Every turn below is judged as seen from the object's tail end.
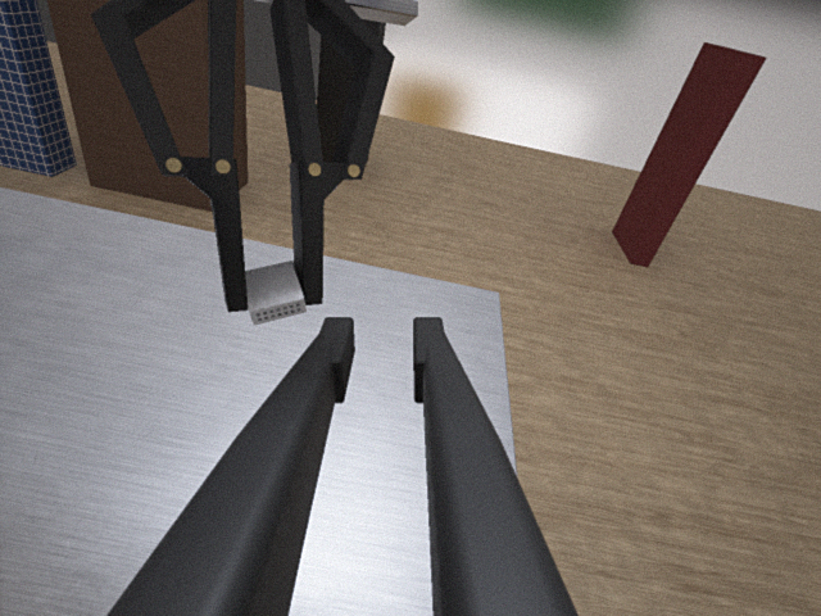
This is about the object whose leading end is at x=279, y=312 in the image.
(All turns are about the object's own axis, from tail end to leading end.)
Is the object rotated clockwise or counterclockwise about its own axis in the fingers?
clockwise
